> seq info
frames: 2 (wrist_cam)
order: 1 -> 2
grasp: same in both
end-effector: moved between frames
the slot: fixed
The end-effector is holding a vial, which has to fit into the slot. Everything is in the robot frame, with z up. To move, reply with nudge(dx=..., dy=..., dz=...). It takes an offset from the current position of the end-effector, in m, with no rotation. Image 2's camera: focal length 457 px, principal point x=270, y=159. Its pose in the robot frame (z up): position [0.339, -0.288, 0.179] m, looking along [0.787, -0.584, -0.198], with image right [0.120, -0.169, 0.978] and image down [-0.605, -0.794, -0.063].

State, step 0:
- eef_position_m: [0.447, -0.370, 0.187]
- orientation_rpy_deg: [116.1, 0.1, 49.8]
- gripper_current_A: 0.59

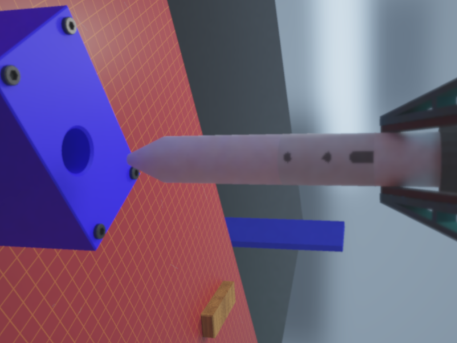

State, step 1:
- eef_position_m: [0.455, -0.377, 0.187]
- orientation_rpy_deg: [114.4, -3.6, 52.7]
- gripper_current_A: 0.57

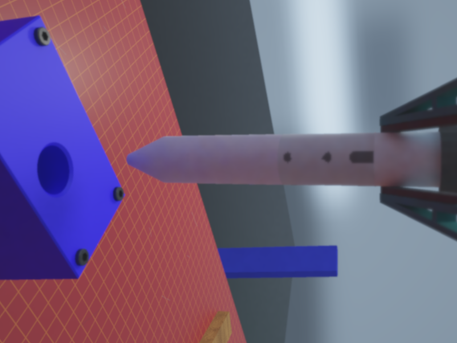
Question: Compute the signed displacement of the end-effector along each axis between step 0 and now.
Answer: [0.008, -0.007, 0.000]

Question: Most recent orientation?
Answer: [114.4, -3.6, 52.7]
